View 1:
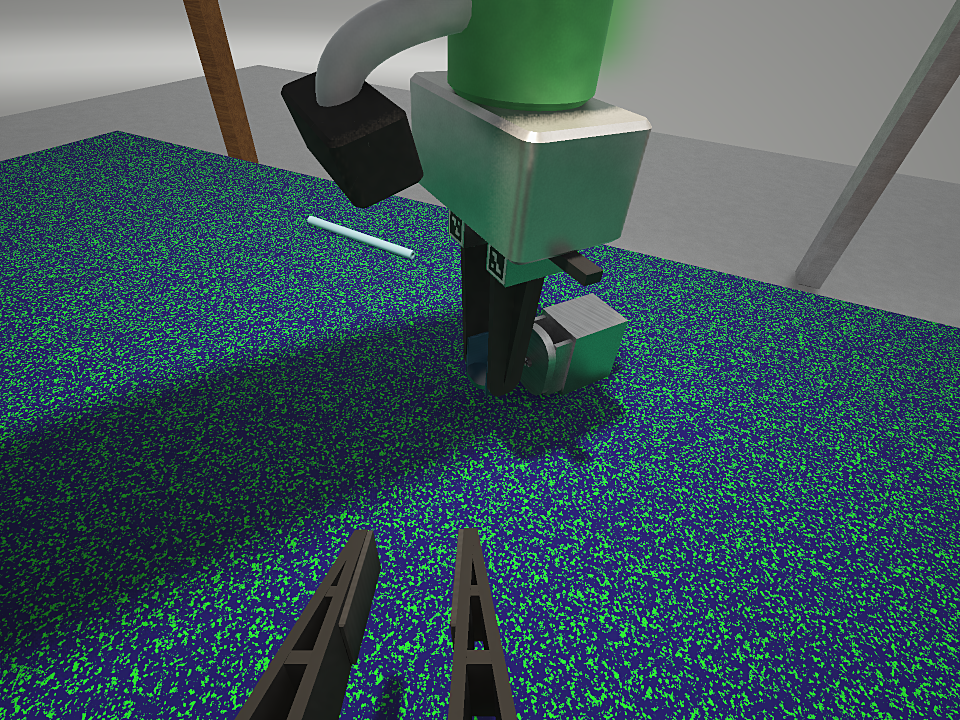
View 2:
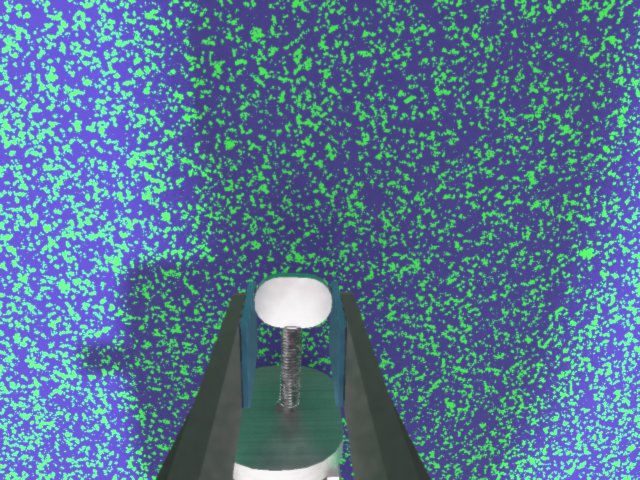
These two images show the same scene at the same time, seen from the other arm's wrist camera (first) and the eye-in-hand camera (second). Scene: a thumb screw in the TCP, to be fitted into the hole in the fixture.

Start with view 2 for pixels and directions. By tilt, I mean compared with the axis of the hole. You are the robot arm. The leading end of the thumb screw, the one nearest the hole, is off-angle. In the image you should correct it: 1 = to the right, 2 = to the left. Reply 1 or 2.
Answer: 1
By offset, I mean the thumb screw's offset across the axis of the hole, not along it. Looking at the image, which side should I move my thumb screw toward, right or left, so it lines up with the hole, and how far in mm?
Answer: Left, 0.9 mm
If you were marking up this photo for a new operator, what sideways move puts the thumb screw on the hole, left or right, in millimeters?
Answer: Left, 0.9 mm
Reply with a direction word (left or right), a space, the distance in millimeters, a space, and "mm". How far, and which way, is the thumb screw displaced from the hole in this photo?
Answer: right 0.9 mm
